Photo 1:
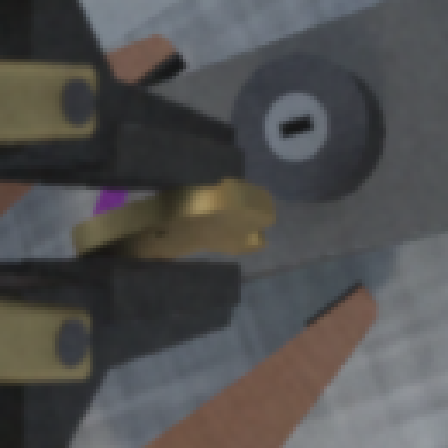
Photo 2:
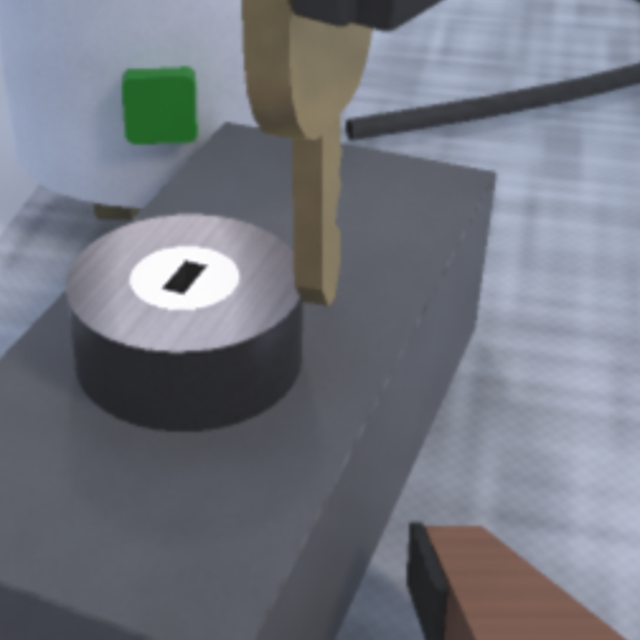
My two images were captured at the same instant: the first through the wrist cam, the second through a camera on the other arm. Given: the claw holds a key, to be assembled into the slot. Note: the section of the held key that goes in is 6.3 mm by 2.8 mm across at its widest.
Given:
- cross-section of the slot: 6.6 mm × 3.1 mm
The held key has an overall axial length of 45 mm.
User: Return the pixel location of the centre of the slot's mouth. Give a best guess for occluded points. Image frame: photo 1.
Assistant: (296, 126)
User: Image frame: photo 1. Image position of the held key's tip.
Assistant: (256, 243)
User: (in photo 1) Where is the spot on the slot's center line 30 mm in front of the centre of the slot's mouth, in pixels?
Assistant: (221, 104)
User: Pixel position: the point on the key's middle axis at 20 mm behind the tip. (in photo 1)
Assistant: (209, 233)
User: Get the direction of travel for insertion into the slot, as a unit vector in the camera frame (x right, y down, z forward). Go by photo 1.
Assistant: [0.50, -0.01, 0.86]
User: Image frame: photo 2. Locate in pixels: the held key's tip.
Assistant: (318, 299)
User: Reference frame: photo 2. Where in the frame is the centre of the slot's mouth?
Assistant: (184, 277)
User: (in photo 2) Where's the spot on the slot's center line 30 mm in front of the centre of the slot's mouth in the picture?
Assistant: (172, 27)
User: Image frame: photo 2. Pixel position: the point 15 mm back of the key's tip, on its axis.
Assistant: (317, 157)
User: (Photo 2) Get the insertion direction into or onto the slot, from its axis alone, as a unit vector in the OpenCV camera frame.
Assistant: [0.03, 0.81, 0.59]
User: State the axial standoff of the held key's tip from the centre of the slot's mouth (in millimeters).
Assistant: 8.4
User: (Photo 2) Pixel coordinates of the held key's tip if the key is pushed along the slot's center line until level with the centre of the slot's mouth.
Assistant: (315, 365)
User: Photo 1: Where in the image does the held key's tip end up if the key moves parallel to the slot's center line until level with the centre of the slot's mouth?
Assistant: (275, 242)
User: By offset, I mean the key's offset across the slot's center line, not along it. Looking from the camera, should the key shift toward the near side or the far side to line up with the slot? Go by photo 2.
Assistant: Far side
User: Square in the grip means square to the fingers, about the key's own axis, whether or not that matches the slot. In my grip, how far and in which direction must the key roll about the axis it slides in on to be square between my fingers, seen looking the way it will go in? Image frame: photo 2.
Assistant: 18° clockwise
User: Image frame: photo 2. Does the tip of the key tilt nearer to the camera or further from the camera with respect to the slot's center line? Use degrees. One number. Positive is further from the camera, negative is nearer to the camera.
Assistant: -6
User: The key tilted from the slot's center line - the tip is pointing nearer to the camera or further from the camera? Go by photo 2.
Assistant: nearer
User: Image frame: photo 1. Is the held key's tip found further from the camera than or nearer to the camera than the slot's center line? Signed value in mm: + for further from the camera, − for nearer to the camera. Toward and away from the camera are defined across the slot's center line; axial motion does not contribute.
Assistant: 1.3
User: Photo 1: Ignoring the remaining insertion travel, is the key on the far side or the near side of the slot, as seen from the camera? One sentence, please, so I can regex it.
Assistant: It is on the far side.
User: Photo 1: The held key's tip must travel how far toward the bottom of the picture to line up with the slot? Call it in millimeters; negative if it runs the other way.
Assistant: -21.3
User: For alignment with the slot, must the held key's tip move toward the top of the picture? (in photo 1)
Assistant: yes
